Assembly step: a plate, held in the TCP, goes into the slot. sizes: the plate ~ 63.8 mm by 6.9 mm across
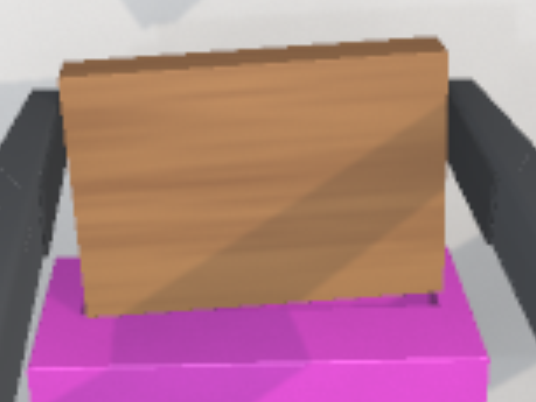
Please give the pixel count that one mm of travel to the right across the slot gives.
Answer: 5.5
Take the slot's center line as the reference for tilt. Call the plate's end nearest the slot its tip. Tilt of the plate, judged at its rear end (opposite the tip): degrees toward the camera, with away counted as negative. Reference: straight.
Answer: -2°
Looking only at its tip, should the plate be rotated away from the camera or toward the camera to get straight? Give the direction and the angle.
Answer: Away from the camera, 2°
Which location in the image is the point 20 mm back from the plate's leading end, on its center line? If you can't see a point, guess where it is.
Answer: (259, 197)
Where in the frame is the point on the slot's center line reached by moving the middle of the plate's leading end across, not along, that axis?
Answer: (259, 290)
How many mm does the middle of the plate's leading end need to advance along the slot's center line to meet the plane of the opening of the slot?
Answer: 1 mm
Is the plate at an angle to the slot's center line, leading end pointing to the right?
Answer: Yes
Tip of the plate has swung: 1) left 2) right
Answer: 2
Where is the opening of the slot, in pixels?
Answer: (259, 295)
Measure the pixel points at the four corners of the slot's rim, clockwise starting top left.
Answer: (86, 286), (430, 278), (439, 304), (81, 313)
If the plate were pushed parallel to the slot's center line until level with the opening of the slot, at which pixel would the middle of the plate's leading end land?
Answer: (264, 298)
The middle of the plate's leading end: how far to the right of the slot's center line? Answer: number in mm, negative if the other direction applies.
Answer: 1
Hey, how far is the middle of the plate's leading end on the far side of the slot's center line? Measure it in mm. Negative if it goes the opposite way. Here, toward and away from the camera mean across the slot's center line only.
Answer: -1
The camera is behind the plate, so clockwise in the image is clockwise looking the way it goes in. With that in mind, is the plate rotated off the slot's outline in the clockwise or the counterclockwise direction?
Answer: It's rotated off in the counterclockwise direction.
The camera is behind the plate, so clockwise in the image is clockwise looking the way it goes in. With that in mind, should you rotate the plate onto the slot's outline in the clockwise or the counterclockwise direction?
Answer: Rotate it in the clockwise direction.
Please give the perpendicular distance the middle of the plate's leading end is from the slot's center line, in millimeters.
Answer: 1 mm
